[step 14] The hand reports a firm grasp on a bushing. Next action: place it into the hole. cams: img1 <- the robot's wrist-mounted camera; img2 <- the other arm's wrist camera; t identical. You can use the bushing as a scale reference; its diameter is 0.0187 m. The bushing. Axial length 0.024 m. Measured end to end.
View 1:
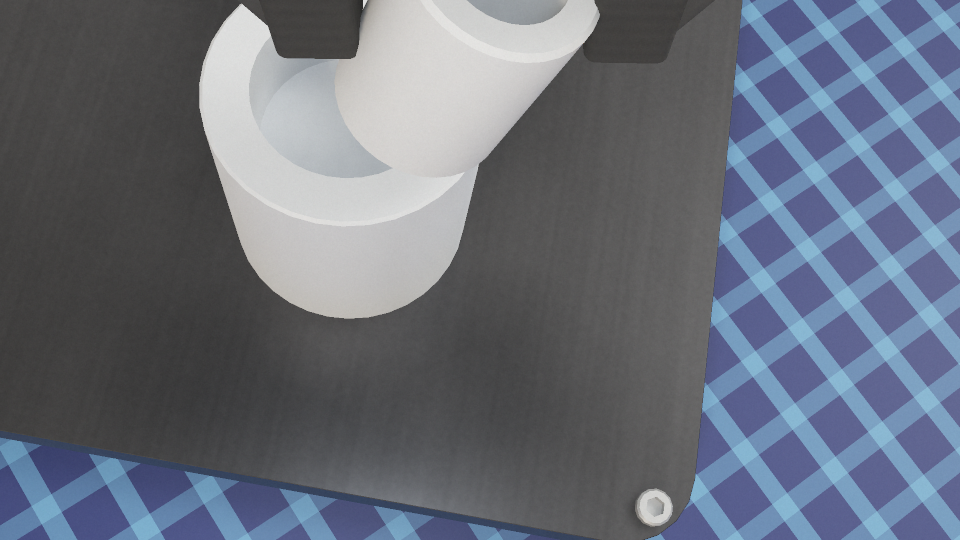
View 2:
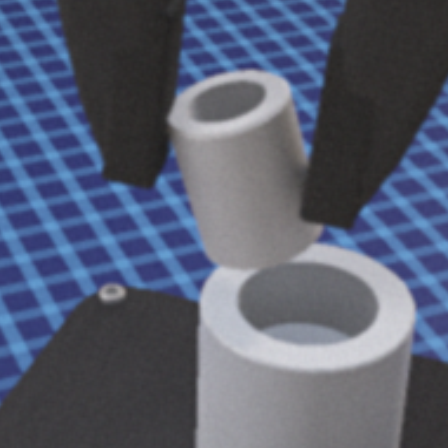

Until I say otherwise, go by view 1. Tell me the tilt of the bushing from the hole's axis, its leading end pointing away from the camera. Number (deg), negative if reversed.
-2

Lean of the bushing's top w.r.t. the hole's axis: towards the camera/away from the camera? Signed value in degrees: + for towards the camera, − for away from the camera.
-2

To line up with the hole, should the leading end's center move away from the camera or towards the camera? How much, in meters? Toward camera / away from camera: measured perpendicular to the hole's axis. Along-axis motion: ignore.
0.0049 m away

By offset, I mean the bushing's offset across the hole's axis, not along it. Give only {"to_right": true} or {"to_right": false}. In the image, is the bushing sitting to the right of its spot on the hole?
{"to_right": true}
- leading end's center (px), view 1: (421, 96)
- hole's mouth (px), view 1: (347, 88)
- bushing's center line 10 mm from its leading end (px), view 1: (453, 47)
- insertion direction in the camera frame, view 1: [-0.10, 0.32, 0.94]
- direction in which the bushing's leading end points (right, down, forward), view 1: [-0.36, 0.34, 0.87]
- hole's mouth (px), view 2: (307, 302)
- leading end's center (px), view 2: (263, 233)
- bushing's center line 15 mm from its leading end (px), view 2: (240, 152)
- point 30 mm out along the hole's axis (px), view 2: (320, 133)
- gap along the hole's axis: 0.0083 m
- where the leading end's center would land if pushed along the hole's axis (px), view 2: (261, 277)
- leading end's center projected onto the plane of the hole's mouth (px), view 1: (417, 131)

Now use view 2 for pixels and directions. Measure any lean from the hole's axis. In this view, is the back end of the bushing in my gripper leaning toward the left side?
Yes

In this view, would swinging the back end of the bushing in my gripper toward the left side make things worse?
Yes
